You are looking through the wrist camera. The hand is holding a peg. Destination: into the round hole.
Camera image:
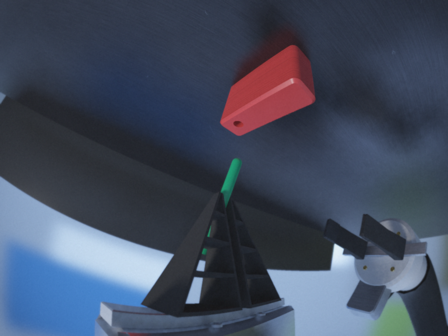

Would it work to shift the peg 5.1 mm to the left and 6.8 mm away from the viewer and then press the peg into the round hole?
Not yet. That move goes the wrong way. Tilt the peg's tail end 7° to the right and 6° toward the viewer, pivoting on its tip. Move the peg 5.1 mm to the left and 6.8 mm toward the viewer. Then slide it straight in.
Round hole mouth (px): (238, 124)
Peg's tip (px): (238, 158)
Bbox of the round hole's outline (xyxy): [233, 120, 243, 127]
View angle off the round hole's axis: 53°
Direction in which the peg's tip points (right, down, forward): [0.35, -0.89, 0.28]
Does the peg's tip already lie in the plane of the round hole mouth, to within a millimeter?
No
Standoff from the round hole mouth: 21.5 mm
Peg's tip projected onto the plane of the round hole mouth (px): (244, 131)
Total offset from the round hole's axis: 8.5 mm
